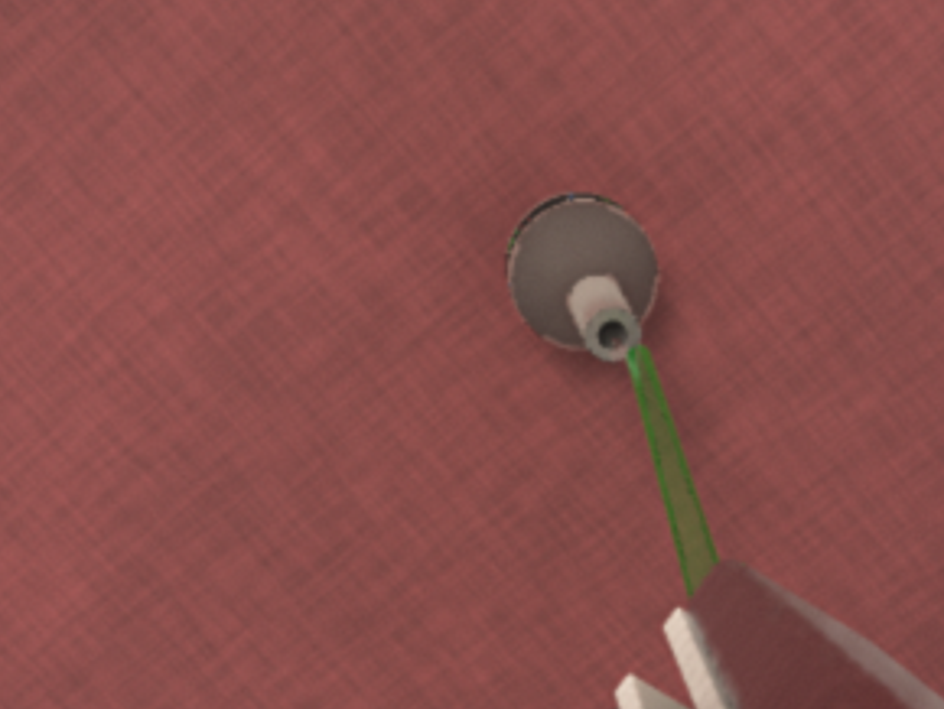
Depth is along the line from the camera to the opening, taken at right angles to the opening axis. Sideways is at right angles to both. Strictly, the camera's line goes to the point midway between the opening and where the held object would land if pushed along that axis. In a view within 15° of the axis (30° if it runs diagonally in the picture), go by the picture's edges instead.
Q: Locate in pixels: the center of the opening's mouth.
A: [612, 335]
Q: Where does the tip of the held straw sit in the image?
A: [639, 357]
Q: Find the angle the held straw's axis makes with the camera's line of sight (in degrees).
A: 15
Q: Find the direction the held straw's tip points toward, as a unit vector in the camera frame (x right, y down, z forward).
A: [0.08, -0.24, 0.97]
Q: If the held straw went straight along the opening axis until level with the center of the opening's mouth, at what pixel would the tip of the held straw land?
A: [633, 346]
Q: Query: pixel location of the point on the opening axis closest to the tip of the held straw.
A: [617, 345]
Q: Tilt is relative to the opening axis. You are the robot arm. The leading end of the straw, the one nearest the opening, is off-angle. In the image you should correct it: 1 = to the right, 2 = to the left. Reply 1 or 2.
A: 2
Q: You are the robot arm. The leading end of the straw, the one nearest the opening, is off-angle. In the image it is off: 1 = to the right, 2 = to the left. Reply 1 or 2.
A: 1
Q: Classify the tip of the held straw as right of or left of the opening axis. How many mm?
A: 2.3 mm right
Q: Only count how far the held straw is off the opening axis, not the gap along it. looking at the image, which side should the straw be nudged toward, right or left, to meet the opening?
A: left
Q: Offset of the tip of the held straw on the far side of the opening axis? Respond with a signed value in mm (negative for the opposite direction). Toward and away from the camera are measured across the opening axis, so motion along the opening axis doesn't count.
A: 3.6
